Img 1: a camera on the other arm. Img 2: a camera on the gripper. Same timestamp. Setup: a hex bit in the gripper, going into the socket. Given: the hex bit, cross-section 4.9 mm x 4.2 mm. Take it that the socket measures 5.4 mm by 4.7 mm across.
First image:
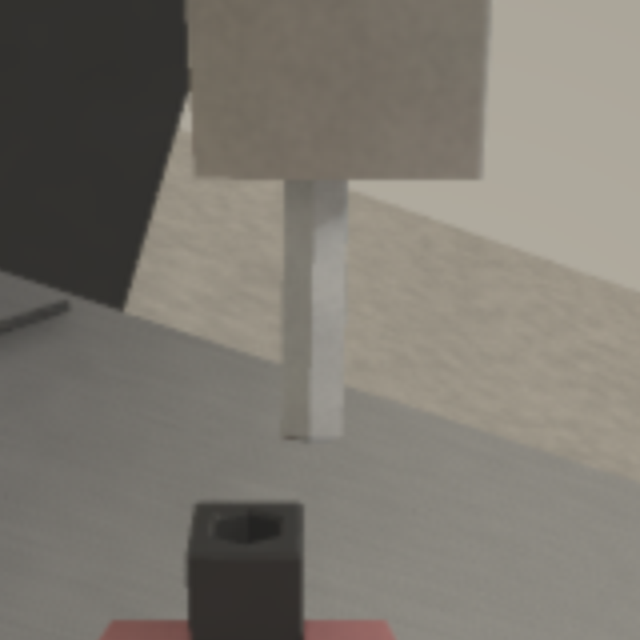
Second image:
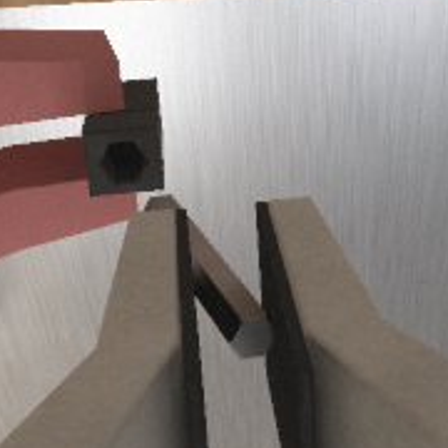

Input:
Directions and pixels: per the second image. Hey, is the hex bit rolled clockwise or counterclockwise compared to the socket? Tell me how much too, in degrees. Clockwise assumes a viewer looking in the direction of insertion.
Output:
3° clockwise
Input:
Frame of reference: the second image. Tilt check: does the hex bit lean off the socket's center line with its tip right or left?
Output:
Left
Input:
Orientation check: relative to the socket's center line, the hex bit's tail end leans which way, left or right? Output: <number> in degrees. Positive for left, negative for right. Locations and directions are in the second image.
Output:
-15
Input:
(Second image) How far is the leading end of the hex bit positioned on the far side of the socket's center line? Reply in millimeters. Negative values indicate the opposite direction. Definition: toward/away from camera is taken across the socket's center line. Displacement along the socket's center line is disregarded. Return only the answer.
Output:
4.0
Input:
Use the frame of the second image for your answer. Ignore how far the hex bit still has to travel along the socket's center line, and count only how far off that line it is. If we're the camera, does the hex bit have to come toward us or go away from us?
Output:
toward us
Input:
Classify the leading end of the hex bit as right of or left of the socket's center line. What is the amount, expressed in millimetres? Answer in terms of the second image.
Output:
4.5 mm right
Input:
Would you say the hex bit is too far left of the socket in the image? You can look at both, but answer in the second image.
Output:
No
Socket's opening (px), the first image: (246, 526)
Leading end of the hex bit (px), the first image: (311, 437)
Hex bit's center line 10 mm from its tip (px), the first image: (314, 293)
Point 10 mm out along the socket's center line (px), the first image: (243, 391)
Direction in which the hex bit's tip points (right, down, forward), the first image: [-0.03, 0.96, 0.27]
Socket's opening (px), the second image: (123, 162)
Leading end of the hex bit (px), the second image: (160, 212)
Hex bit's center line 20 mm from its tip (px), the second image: (214, 284)
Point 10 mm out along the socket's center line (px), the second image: (120, 192)
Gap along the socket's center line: 5.1 mm
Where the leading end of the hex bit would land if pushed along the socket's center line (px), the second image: (160, 196)
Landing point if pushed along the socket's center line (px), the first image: (312, 503)
